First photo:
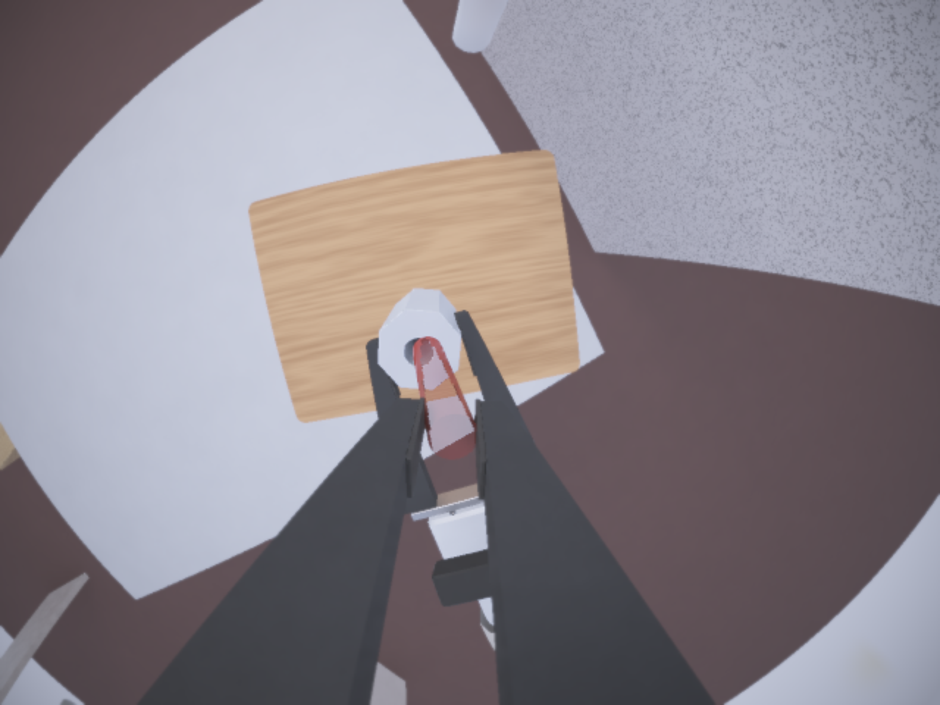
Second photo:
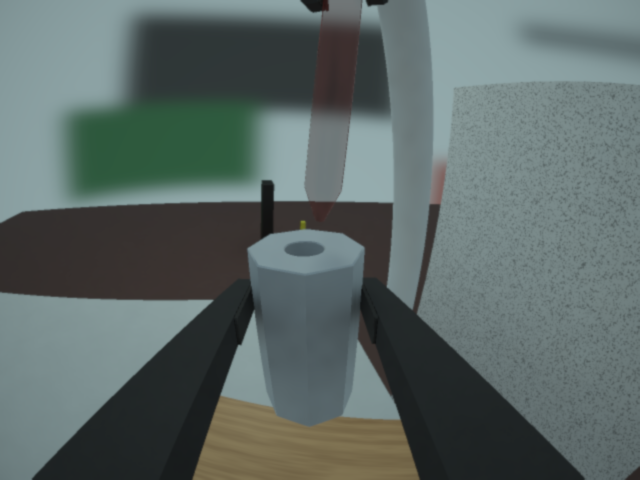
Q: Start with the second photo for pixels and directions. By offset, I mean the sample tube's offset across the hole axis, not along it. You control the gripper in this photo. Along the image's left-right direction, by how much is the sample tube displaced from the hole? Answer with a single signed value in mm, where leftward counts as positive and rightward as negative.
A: -6.8 mm

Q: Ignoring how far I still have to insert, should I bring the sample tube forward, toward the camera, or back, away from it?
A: I should bring it forward.

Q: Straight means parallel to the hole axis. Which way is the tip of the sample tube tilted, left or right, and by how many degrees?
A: Left, 5.8 degrees

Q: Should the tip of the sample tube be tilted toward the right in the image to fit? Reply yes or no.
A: yes

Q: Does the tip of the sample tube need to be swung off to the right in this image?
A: Yes.

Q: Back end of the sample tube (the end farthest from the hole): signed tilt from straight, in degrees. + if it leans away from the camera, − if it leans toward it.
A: -2.1°

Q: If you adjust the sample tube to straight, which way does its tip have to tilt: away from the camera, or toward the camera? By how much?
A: Toward the camera, 2.1 degrees
